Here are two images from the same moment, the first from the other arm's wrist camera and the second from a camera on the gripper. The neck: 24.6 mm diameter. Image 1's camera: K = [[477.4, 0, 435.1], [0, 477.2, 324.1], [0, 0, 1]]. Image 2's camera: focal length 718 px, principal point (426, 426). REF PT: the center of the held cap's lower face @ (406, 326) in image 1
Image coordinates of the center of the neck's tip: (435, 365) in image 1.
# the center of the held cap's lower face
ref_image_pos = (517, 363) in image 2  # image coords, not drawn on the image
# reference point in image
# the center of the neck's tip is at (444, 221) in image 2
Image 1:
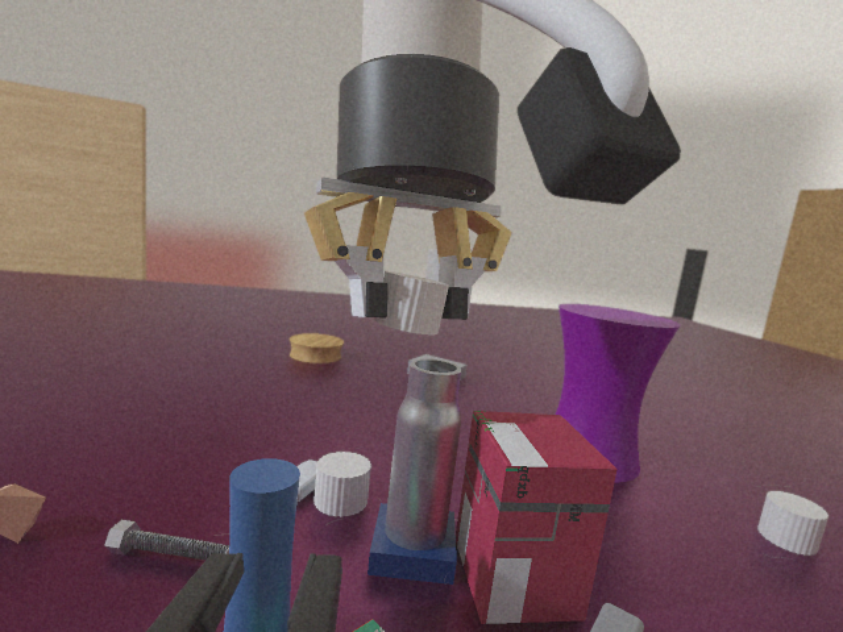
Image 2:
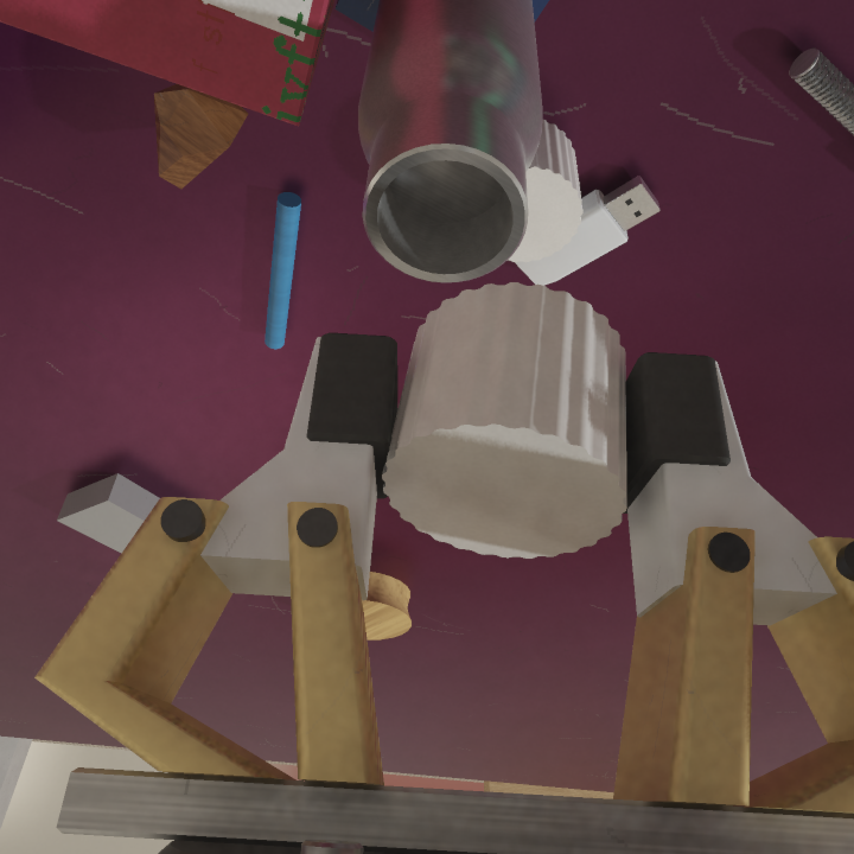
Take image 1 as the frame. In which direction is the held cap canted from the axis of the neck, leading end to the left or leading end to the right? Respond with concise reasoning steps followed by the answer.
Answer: Leading end at (406, 326)
20 mm back along its center line: (415, 285)
If it were straight, that would be at (411, 285)
The difference has a component of 4.3 px to the right
At about 2.11 px/mm, that's 4.3 / 2.11 = 2.0 mm
Its back end leans asin(2.0 / 20) = 6° that way, so its leading end points to the left
Final answer: Left
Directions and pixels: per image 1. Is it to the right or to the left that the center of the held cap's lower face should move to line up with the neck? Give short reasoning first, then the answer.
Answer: Leading end at (406, 326), neck at (435, 365)
Gap along the axis ≈ 16.4 mm
Pushed straight on, it lands at (402, 359)
Its miss has a component of 33.5 px to the left
Scale that way ≈ 2.07 px/mm
Offset = 33.5 / 2.07 = 16.2 mm
Final answer: Right
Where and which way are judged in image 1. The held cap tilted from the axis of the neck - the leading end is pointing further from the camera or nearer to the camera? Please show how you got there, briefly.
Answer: If it were straight, the held cap would be seen about 78° from end-on
It's seen about 81° from end-on
Its back end leans 81 - 78 = 3° further from the camera, so its leading end points nearer to the camera
Final answer: Nearer
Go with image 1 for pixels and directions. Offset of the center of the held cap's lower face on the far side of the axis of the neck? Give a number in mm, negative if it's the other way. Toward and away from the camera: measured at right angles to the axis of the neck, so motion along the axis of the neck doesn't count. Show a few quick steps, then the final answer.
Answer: Image 1: leading end at (406, 326), neck at (435, 365)
Image 2: leading end at (517, 363), neck at (444, 221)
Let g be the gap along the axis, d the offset away from image 1's camera, and s the offset to the right in image 1
s ≈ -16.2 mm
In image 1 it looks 17.1 mm out along the axis: 0.96 g + 0.28 d + 0.01 s = 17.1
In image 2 it looks 19.7 mm out along the axis: 0.6 g + 0.71 d - 0.37 s = 19.7
Solving: g = 16.4 mm, d = 5.5 mm
Final answer: 5.5
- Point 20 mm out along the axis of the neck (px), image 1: (440, 325)
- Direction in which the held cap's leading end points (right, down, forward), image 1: [-0.22, 0.97, 0.14]
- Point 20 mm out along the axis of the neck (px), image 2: (440, 316)
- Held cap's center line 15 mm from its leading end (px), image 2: (507, 444)
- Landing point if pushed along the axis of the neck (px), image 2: (514, 288)
